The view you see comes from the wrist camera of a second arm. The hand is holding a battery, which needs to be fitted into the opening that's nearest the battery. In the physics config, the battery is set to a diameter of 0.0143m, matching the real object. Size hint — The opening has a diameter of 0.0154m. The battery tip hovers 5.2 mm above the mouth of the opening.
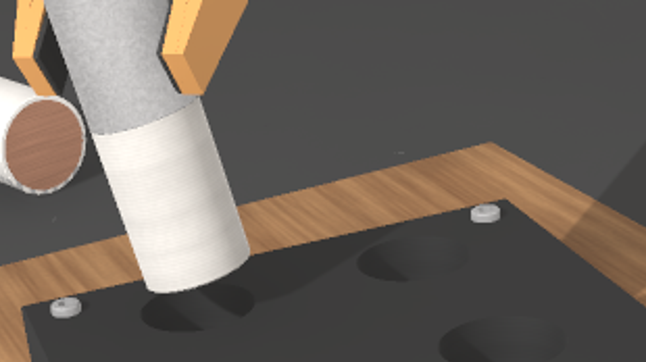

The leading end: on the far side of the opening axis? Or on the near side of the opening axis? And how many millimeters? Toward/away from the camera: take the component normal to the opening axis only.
0.4 mm to the near side
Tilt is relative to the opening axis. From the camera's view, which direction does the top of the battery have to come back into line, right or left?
Right
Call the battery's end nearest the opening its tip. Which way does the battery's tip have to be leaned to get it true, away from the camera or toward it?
Away
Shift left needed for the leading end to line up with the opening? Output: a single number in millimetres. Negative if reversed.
0.9
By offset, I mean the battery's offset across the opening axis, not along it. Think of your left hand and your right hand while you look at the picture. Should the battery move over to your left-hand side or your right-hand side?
It should move over to the left-hand side.
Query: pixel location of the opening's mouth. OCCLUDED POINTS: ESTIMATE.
[197, 307]
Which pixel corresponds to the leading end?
[199, 270]
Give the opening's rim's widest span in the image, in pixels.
116
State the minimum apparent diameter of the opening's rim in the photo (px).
46
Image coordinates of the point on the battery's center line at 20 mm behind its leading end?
[148, 125]
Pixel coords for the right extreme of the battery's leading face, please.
[251, 253]
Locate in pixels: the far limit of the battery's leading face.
[197, 254]
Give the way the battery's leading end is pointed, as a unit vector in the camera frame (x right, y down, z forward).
[0.32, 0.84, 0.43]
